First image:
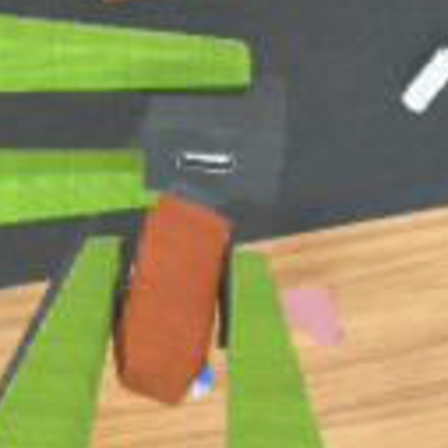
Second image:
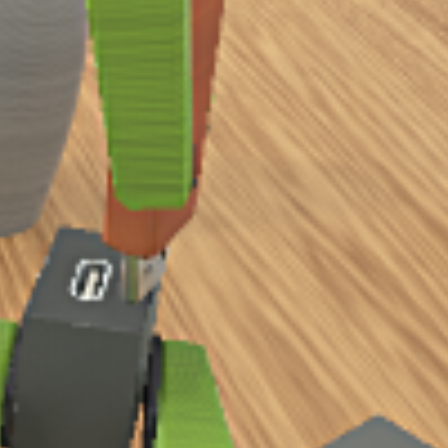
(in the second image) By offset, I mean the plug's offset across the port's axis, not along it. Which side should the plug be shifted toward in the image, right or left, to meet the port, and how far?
Left, 5.4 mm

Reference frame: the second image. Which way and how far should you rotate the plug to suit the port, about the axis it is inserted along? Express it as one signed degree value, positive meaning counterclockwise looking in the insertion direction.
+17°

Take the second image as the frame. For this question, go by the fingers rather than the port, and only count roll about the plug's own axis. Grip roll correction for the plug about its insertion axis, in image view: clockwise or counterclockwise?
counterclockwise

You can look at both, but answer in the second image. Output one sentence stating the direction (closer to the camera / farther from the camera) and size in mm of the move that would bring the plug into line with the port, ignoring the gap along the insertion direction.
Move it 1.5 mm farther from the camera.

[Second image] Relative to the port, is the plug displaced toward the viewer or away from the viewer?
Toward the viewer
